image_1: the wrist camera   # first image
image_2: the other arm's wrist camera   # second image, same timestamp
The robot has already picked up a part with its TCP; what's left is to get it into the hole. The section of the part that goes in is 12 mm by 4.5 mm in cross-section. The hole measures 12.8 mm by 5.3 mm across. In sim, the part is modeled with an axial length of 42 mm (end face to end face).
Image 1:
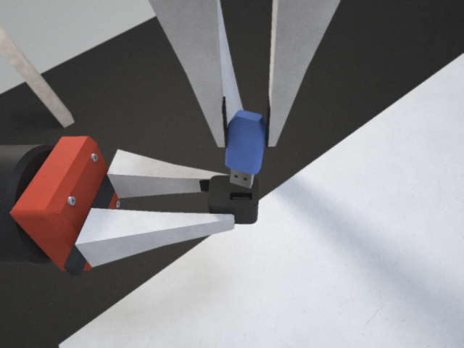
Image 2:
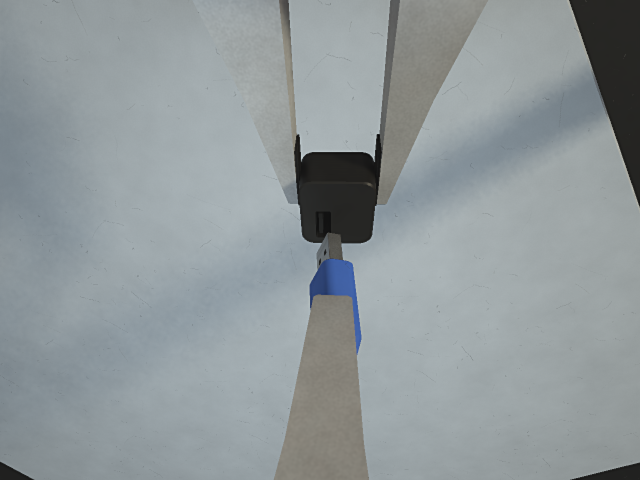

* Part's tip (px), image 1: (241, 183)
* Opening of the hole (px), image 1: (241, 196)
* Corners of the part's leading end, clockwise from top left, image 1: (232, 177), (252, 183), (250, 188), (229, 182)
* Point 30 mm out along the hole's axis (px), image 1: (241, 156)
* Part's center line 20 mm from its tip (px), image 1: (244, 153)
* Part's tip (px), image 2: (328, 244)
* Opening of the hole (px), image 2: (323, 224)
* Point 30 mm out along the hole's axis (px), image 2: (320, 297)
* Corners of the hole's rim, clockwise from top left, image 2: (315, 211), (331, 211), (331, 237), (316, 237)
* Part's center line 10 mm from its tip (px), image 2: (330, 269)
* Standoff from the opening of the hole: 9 mm
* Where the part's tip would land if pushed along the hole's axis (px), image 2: (328, 225)
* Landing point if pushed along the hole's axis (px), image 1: (241, 193)

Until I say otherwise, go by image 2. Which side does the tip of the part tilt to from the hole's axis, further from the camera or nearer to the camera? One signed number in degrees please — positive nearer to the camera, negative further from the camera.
4

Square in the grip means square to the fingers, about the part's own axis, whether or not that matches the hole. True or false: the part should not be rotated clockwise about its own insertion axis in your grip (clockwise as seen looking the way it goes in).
True

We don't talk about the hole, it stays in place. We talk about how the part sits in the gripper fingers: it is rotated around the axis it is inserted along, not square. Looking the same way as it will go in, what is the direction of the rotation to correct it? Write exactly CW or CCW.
CCW

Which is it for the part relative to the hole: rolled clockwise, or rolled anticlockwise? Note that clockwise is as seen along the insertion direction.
Clockwise

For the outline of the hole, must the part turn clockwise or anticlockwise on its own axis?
Anticlockwise

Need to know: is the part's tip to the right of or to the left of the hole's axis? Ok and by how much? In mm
2 mm right

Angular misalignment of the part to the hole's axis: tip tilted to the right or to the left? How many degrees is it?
5° left

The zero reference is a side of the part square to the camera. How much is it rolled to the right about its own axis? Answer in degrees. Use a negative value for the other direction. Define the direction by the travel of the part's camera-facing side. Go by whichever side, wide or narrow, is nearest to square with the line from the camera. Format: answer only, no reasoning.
22
